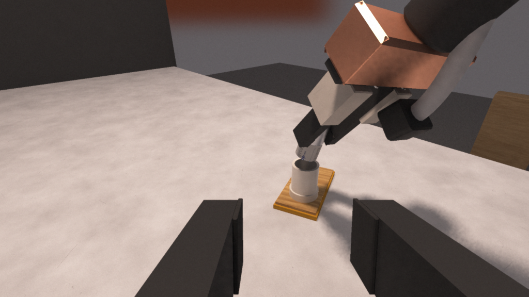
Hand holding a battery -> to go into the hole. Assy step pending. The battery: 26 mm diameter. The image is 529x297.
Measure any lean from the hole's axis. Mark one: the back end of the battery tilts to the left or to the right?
right
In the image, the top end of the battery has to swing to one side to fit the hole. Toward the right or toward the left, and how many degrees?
Toward the left, 14°
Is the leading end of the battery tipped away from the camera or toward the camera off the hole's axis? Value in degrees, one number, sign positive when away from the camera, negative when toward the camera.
+3
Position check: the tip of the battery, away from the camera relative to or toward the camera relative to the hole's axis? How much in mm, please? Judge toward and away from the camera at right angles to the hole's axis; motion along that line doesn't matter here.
Hard to tell from this view: somewhere between 7.0 mm toward and 4.0 mm away. I'd look again from closer, or from another side.
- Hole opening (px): (305, 164)
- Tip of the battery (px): (306, 155)
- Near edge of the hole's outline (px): (305, 170)
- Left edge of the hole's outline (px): (294, 163)
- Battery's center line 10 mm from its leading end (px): (308, 148)
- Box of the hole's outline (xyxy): [294, 158, 316, 170]
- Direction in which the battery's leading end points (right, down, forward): [-0.23, 0.82, 0.53]
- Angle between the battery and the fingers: 26°
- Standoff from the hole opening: 13.2 mm
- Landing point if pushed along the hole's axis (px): (305, 164)
